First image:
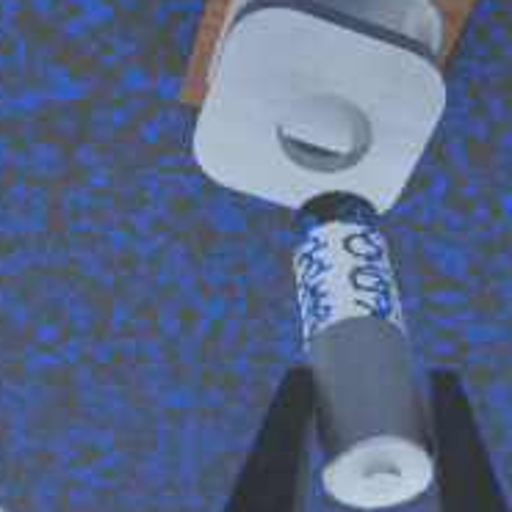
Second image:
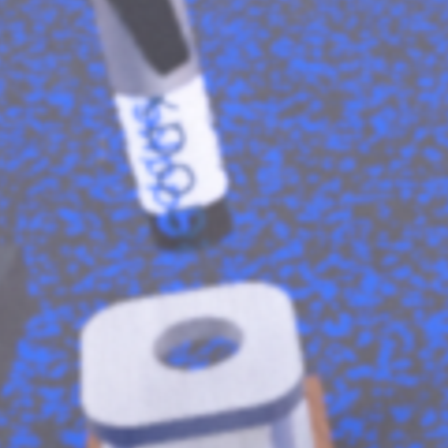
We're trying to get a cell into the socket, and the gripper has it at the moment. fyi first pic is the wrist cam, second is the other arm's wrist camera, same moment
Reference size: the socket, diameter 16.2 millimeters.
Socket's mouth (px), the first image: [324, 134]
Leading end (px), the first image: [334, 225]
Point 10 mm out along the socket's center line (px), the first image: [322, 170]
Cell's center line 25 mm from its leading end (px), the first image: [355, 336]
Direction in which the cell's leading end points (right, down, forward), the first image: [-0.14, -0.70, 0.70]
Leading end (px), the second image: [194, 235]
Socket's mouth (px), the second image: [198, 343]
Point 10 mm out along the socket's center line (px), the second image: [189, 295]
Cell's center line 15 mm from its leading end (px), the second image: [174, 154]
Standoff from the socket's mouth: 19.5 mm
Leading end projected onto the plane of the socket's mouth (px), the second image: [210, 329]
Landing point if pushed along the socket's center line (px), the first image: [338, 151]
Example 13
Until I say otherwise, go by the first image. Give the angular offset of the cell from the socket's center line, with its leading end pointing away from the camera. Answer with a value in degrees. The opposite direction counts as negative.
1
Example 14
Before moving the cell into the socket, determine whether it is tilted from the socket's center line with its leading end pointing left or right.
Left
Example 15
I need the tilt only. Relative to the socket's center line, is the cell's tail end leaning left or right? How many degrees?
9 deg right
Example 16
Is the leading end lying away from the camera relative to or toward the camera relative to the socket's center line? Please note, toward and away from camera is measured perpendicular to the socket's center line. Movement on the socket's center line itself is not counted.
Away
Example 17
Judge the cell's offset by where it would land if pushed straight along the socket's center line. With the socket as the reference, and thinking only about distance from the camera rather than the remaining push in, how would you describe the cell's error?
Further from the camera than the target
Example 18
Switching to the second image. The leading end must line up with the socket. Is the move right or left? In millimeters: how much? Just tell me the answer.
2.5 mm left
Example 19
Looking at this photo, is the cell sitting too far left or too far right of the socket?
It's sitting too far right.
